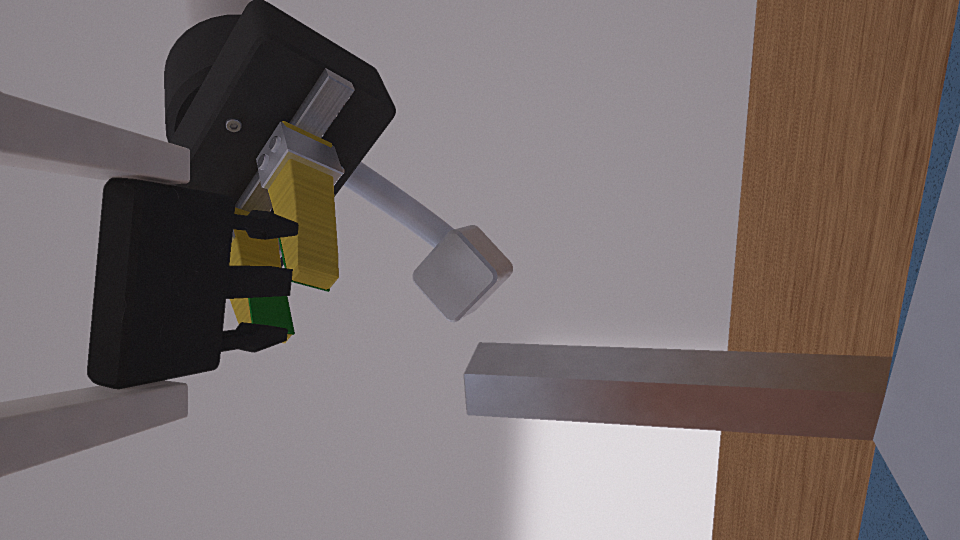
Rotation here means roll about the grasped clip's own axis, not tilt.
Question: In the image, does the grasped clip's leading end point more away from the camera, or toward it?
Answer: away
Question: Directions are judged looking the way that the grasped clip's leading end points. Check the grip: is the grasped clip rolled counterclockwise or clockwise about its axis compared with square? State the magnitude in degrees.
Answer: clockwise, 6.3°
